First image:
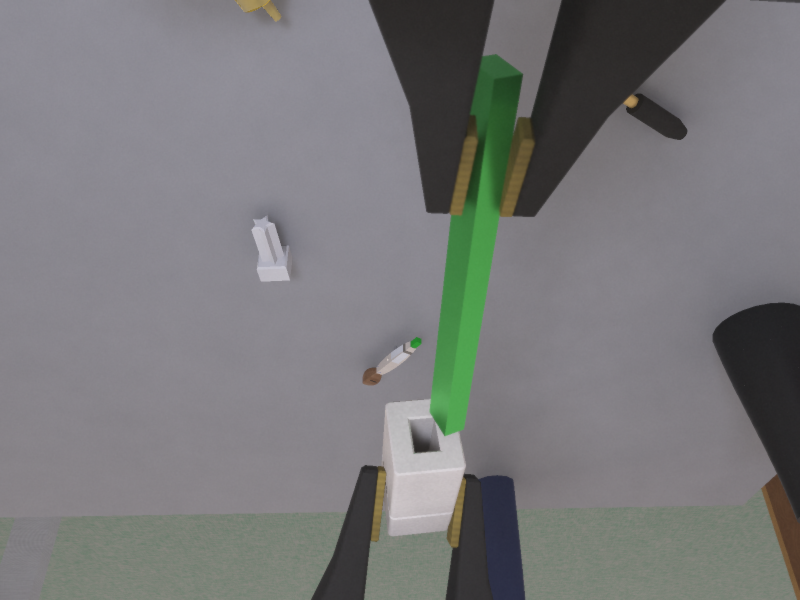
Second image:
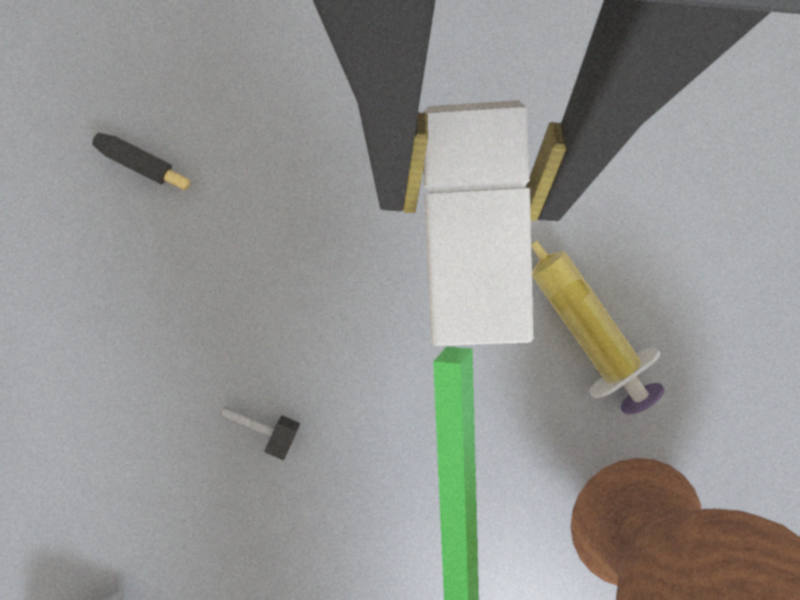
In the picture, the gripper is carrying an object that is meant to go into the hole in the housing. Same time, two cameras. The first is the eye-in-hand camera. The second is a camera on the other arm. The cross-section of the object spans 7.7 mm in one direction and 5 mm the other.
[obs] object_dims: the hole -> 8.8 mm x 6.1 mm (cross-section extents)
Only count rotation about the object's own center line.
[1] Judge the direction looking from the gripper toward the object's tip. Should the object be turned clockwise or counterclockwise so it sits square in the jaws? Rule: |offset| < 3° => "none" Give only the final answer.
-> clockwise
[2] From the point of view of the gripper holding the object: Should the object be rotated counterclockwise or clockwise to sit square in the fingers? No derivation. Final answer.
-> clockwise
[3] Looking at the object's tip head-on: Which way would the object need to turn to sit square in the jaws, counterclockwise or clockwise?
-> counterclockwise
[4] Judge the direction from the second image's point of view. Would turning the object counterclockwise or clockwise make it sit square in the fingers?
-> counterclockwise
